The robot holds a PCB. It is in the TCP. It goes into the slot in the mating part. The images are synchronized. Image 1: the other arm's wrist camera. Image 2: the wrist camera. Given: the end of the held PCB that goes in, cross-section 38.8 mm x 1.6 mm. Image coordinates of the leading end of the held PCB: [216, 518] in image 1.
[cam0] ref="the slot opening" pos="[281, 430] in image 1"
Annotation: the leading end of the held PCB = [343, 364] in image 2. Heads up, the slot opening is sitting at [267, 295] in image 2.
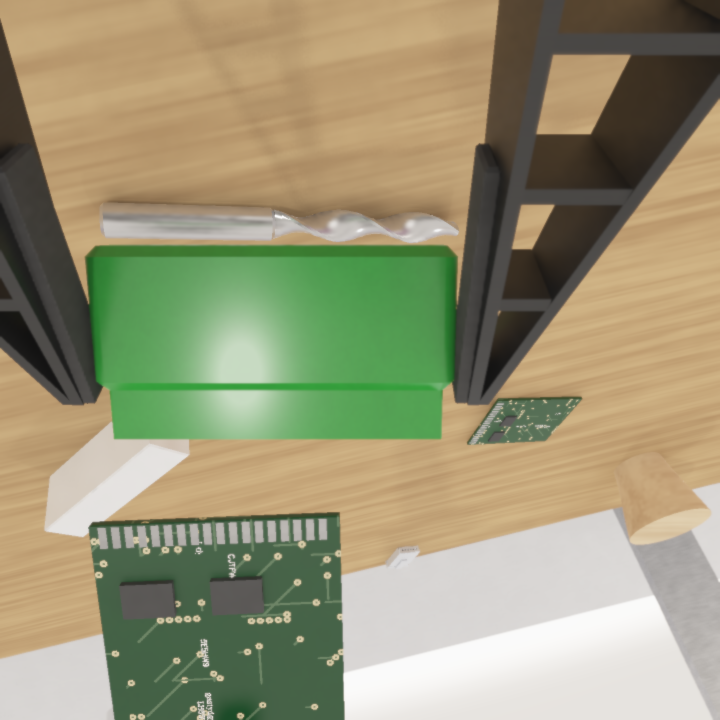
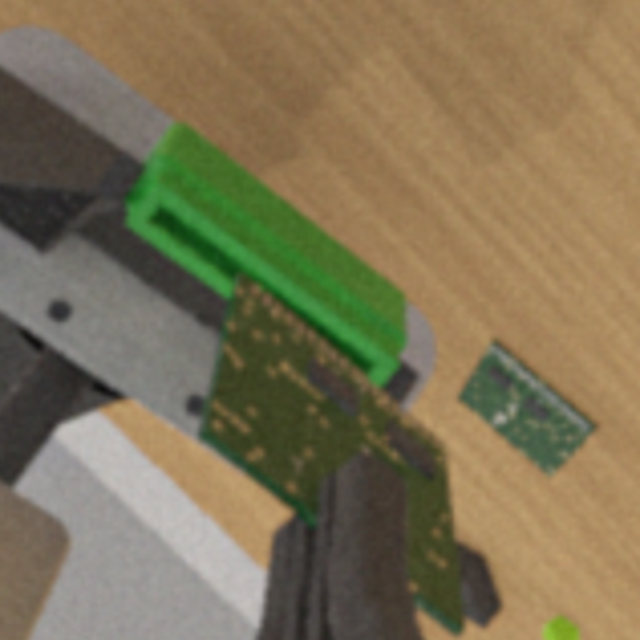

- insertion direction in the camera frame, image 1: [0.00, -0.98, -0.21]

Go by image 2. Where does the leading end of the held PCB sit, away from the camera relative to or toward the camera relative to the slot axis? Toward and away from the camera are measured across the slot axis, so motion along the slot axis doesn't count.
away

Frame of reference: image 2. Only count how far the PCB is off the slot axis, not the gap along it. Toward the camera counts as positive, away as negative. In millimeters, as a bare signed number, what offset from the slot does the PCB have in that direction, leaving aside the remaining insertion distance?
-1.6
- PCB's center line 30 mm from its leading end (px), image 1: [229, 679]

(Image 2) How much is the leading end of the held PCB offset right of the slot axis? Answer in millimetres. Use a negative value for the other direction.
12.2

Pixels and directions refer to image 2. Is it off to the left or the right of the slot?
right
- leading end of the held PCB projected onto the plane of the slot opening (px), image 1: [210, 420]

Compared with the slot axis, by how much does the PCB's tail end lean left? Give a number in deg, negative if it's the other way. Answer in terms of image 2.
0

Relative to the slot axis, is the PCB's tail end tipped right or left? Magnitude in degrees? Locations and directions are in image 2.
0°
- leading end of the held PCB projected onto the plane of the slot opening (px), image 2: [346, 316]

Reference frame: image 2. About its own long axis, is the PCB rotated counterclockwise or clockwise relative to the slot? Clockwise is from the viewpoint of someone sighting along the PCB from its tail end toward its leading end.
clockwise

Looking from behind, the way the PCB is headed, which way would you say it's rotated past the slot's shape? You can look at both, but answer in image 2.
Clockwise.
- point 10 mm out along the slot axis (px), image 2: [261, 324]

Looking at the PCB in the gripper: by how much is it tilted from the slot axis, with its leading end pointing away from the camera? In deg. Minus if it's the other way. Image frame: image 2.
2

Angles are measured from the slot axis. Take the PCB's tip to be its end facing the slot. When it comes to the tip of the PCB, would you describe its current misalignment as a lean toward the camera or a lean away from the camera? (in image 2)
Away
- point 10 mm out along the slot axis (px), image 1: [283, 495]
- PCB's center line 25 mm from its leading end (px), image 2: [340, 447]
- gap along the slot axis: 16.1 mm

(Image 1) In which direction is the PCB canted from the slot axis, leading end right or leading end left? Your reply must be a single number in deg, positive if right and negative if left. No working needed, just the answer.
-1

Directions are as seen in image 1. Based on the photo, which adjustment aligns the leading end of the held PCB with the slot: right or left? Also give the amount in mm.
right, 10.1 mm
